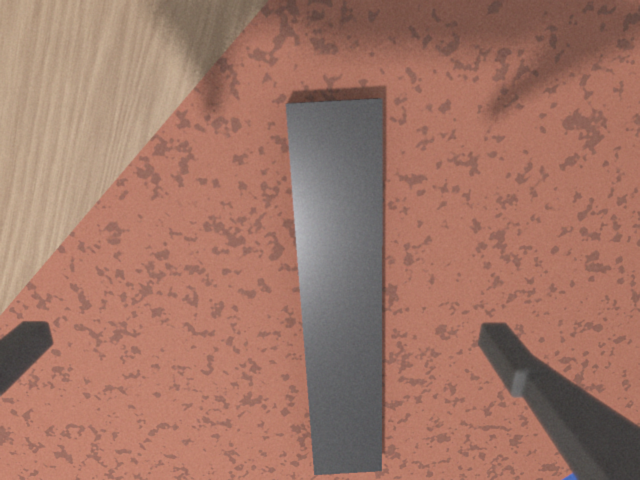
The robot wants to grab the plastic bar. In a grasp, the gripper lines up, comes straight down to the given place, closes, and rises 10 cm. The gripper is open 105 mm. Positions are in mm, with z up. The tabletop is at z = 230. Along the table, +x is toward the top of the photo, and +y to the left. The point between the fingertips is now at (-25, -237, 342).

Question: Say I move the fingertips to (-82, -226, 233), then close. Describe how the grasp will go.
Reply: A finger hits the plastic bar on the way in.

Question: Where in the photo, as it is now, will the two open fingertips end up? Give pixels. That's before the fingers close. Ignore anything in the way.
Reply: (175, 309) and (367, 310)

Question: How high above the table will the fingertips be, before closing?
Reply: 3 mm

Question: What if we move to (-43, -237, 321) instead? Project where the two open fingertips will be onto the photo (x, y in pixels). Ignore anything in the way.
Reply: (107, 345) and (444, 345)

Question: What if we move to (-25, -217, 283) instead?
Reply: (92, 245) and (367, 247)
